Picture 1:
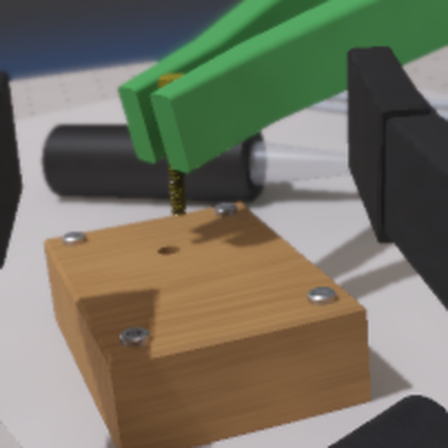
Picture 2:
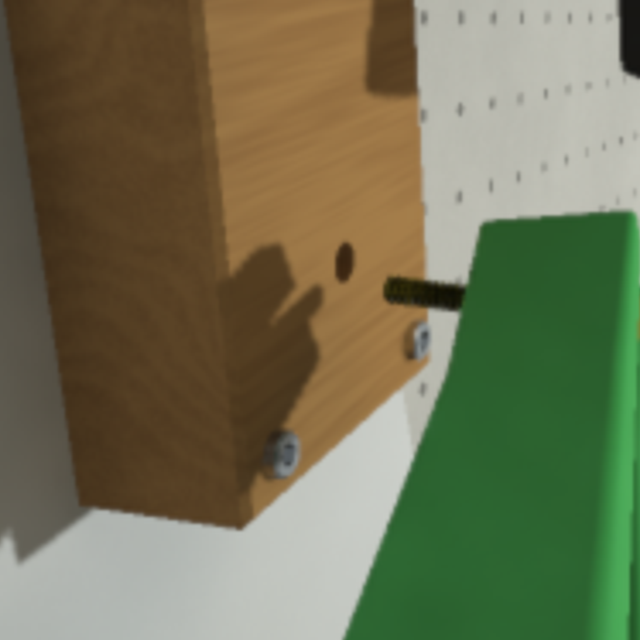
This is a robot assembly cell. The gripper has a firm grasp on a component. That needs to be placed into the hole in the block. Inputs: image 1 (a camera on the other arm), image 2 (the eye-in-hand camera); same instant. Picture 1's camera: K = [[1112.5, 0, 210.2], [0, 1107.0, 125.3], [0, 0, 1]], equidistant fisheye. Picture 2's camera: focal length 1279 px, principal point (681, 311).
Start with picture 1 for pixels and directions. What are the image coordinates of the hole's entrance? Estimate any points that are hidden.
(168, 250)

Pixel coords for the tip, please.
(178, 214)

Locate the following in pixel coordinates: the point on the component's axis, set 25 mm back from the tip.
(173, 83)

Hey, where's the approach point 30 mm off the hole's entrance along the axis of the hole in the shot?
(151, 95)

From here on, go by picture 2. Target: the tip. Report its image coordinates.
(389, 289)

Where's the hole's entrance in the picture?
(344, 262)

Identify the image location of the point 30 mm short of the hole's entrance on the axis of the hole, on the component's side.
(624, 290)

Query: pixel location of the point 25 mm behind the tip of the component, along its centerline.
(624, 319)

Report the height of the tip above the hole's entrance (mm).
6 mm

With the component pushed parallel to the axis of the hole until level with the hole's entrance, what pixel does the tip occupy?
(331, 283)

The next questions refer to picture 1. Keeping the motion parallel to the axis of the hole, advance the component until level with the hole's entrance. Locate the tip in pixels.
(182, 245)

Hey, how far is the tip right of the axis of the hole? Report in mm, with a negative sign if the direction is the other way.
3

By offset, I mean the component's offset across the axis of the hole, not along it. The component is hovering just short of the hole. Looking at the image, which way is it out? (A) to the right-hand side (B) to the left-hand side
A

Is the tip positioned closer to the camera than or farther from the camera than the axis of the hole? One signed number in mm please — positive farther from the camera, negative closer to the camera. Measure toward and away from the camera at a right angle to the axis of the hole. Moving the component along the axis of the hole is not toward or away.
2

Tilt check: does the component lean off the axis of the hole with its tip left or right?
Left

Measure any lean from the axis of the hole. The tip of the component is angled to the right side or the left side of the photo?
It is angled to the left side.

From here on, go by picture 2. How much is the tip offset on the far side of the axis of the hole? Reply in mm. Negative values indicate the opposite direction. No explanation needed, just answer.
-2
